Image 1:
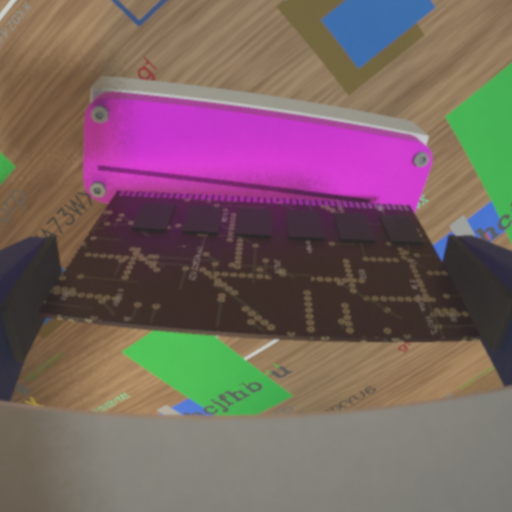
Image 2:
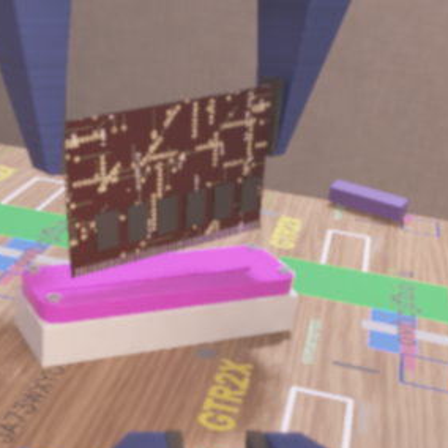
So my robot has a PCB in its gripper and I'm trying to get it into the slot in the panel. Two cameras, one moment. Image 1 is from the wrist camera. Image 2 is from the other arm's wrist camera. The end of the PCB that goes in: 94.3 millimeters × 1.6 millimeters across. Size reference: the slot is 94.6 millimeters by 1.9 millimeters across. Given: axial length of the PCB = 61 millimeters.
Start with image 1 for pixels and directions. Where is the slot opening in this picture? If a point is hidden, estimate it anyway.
(237, 184)
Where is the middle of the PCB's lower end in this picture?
(264, 199)
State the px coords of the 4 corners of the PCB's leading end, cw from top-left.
(124, 190), (402, 204), (401, 208), (124, 194)
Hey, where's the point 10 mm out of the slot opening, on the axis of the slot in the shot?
(239, 198)
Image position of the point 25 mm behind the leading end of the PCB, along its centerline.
(263, 240)
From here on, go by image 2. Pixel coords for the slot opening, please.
(152, 279)
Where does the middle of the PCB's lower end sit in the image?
(170, 251)
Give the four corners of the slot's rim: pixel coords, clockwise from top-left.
(50, 289), (243, 268), (245, 269), (52, 291)
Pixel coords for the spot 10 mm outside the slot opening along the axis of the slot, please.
(155, 257)
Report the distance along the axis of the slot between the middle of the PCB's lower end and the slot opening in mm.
11.3 mm
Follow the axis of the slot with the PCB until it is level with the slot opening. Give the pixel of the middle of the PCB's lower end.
(167, 276)
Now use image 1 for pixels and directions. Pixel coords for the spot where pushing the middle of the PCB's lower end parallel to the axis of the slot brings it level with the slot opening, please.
(261, 183)
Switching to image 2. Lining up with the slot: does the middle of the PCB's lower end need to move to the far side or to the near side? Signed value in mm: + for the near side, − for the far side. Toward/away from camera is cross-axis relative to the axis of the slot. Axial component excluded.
+4.8
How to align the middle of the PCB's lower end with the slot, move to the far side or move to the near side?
Near side
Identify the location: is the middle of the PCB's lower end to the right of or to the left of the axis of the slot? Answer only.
Right
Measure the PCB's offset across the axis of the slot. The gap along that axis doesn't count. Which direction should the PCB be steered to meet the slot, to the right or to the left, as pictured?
It should be steered to the left.
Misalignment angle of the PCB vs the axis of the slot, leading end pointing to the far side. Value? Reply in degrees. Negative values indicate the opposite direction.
+2
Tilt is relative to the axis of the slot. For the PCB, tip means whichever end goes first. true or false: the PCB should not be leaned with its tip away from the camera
true
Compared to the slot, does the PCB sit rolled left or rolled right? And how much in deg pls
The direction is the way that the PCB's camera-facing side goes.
7° right
